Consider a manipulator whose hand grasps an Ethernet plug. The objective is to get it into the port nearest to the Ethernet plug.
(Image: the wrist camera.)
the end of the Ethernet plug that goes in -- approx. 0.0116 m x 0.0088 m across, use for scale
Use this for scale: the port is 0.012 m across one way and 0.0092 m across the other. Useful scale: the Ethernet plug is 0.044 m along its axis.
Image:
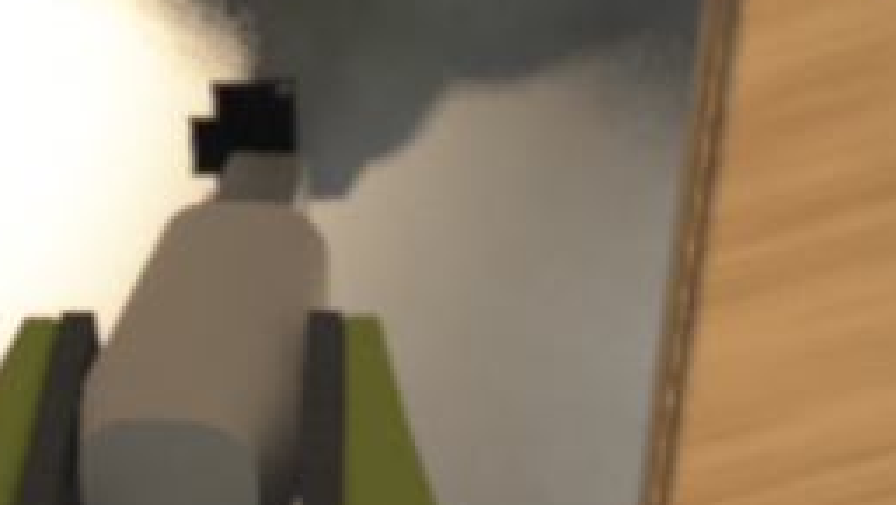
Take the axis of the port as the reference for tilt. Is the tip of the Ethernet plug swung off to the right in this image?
Yes.

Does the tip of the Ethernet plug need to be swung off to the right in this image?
No.

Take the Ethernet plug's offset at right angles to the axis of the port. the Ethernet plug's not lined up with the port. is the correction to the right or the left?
to the left

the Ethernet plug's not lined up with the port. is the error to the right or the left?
to the right

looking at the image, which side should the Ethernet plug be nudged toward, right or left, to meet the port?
left

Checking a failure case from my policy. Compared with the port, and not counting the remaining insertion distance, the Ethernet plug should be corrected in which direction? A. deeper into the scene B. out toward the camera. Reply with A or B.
B

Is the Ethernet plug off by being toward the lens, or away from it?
Away from the lens, 3 mm.

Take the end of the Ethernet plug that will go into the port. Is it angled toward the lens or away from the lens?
Away from the lens

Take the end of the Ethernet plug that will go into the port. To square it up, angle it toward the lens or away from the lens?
Toward the lens
